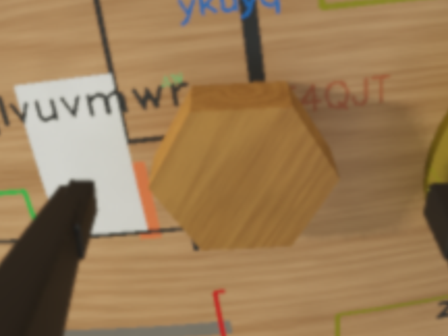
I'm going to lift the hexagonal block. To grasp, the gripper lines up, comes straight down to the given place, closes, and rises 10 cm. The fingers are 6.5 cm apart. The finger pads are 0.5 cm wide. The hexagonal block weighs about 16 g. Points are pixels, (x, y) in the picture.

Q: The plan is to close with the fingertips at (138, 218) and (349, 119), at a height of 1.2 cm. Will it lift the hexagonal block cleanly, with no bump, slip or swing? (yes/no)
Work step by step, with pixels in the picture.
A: Way in: clear.
The fingers overlap it by 0.4 cm from their tips.
Width at the pads: 4.4 cm
Once gripped, the pads press on it head-on.
Weight: about 16 g
Center of mass: (243, 168), 0.2 cm horizontally from the middle of where it's gripped
The pads can hold that.
Answer: yes
